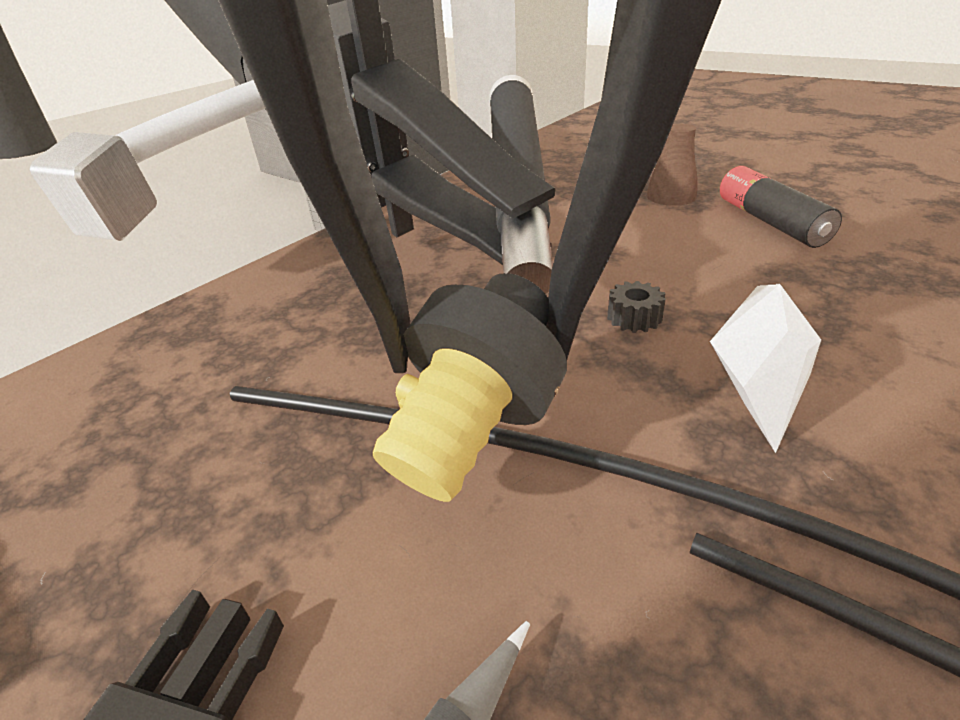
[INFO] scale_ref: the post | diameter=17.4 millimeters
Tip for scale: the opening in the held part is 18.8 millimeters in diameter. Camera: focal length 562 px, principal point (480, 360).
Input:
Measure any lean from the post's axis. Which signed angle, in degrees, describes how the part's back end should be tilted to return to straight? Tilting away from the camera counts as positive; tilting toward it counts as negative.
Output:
-5°
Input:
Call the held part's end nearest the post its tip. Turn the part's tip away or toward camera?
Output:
away
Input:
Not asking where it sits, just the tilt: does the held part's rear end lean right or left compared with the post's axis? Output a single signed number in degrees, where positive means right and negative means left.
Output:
-30
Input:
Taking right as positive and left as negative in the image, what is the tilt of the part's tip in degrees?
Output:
30°
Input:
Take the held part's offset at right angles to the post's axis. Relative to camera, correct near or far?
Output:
Far
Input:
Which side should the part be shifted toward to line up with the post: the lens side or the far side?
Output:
the far side
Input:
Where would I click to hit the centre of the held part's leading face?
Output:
(520, 298)
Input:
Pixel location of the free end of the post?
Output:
(529, 281)
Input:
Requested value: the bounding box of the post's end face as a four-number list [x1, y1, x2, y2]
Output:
[504, 262, 555, 298]
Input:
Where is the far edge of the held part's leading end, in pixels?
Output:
(523, 320)
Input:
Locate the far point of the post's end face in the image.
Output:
(530, 298)
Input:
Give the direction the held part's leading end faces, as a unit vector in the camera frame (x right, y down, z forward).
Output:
[0.47, -0.77, 0.43]
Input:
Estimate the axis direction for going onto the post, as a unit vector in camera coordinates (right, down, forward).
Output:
[-0.02, -0.79, 0.62]
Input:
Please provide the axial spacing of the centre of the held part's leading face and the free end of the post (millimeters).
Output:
16.9 mm
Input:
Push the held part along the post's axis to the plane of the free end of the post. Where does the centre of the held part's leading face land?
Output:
(517, 261)
